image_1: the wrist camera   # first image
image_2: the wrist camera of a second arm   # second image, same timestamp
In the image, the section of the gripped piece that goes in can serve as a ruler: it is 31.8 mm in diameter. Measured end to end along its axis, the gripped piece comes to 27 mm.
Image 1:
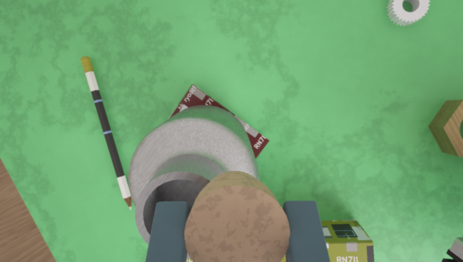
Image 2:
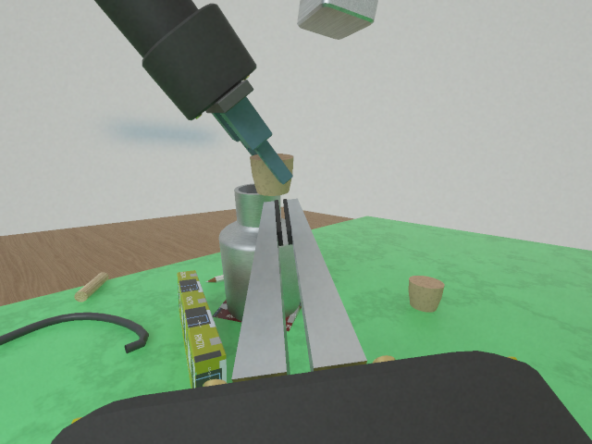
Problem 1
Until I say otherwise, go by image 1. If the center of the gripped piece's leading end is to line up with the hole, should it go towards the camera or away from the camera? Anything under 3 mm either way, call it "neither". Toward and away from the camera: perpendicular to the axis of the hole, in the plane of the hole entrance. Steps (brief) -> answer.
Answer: Image 1: leading end at [234, 200], hole at [181, 216]
Image 2: leading end at [273, 191], hole at [257, 188]
Let g be the gap along the axis, d the offset away from image 1's camera, and s the offset to the right in image 1
s ≈ 20.5 mm
In image 1 it looks -12.0 mm out along the axis: 0.46 g + 0.87 d - 0.15 s = -12.0
In image 2 it looks -2.8 mm out along the axis: 0.97 g - 0.01 d - 0.25 s = -2.8
Solving: g = 2.3 mm, d = -11.5 mm
Answer: Away
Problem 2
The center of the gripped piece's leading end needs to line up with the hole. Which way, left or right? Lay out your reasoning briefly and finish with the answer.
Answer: Leading end at [234, 200], hole at [181, 216]
Gap along the axis ≈ 2.2 mm
Pushed straight in, it lands at [234, 198]
Its miss has a component of 48.9 px right
Scale that way ≈ 2.39 px/mm
Offset = 48.9 / 2.39 = 20.5 mm
Answer: Left
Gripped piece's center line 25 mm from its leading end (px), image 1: [237, 232]
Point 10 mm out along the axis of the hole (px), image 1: [177, 228]
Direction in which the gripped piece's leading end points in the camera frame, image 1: [-0.02, -0.18, 0.98]
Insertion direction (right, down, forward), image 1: [-0.01, -0.17, 0.98]
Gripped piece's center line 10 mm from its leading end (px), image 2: [272, 179]
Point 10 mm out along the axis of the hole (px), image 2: [256, 177]
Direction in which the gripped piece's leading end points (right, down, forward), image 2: [0.00, 0.93, 0.38]
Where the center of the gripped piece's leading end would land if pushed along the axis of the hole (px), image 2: [273, 193]
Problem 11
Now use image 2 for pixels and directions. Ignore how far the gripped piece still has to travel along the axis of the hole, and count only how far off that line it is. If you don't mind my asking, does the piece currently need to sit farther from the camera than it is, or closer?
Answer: farther
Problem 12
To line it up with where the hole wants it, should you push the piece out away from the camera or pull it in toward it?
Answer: Push out
